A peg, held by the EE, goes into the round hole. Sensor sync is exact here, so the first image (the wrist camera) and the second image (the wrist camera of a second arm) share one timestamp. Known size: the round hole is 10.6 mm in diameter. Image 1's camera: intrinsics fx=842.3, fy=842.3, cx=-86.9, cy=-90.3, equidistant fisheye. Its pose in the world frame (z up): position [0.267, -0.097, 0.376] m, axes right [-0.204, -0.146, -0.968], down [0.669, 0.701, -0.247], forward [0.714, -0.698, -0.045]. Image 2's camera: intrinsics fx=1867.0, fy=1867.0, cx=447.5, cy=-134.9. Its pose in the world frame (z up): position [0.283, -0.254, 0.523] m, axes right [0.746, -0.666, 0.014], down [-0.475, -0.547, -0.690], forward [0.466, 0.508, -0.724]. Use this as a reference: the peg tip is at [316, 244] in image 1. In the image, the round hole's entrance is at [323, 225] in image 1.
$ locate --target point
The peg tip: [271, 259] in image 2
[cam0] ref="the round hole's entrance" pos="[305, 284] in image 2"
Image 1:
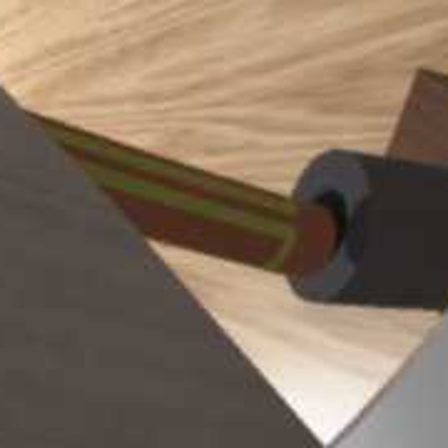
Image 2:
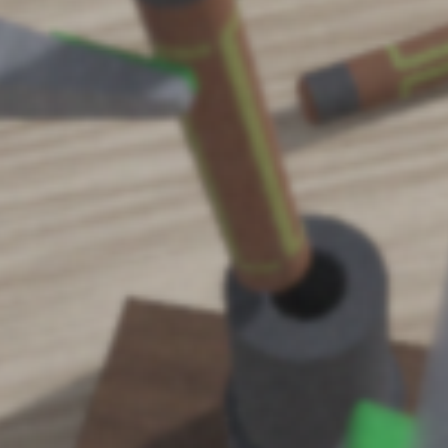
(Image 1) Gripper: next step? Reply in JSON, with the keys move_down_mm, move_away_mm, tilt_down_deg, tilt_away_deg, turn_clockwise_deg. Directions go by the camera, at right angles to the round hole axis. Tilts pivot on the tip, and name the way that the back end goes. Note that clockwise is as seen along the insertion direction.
{"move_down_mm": -2.8, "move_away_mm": 3.9, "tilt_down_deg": 6, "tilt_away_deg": 6, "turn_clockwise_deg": 0}

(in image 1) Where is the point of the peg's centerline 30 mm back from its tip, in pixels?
[133, 191]

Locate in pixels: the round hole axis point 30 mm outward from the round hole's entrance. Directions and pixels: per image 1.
[133, 196]

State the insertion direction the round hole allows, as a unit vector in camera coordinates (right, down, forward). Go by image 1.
[0.97, 0.25, 0.05]

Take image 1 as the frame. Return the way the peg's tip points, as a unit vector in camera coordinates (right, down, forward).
[0.92, 0.37, 0.11]

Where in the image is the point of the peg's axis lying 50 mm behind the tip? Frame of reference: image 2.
[209, 71]

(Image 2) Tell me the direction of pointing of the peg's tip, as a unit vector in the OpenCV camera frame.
[0.06, 0.59, 0.81]

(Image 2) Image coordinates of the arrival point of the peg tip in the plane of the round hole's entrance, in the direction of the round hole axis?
[272, 272]

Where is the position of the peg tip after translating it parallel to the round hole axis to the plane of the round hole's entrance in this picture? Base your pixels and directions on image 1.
[335, 246]

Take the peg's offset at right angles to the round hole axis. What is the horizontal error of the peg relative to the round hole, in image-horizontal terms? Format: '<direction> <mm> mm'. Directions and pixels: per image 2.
left 4.2 mm

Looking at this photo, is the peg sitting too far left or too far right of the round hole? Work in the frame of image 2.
It's sitting too far left.
